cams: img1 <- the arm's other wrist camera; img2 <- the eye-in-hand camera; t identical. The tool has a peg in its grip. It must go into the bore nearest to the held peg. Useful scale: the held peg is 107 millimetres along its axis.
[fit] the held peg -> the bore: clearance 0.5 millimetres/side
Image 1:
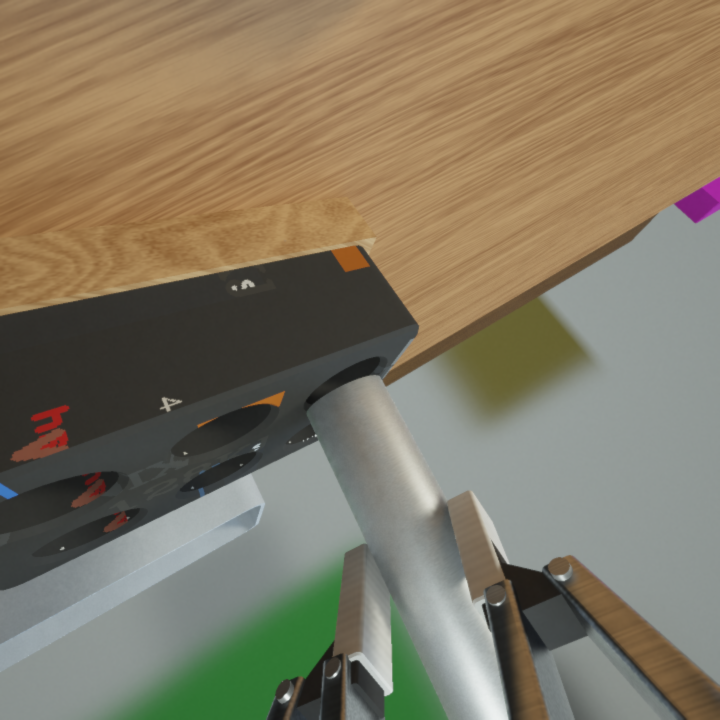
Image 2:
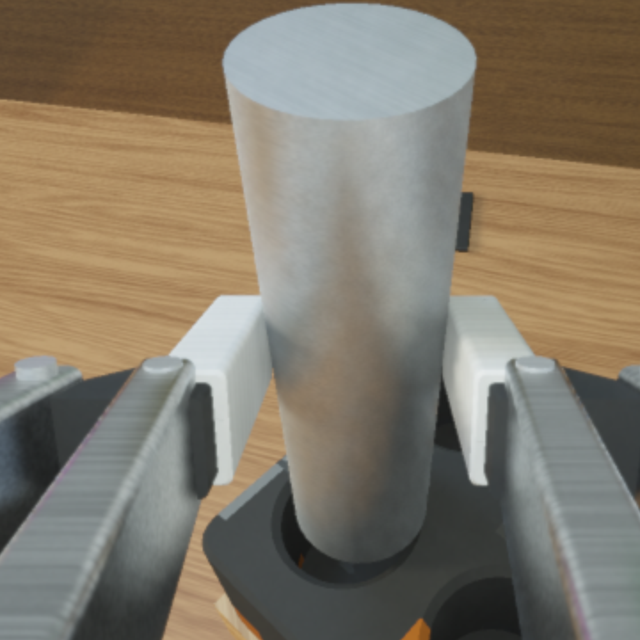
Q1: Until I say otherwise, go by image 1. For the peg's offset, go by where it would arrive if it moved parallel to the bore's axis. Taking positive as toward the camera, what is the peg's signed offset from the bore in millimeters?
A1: -3 mm

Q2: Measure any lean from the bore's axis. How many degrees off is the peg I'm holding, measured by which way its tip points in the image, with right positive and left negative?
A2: 4°

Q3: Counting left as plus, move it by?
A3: -3 mm

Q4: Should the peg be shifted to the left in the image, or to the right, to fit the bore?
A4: It should be shifted to the right.
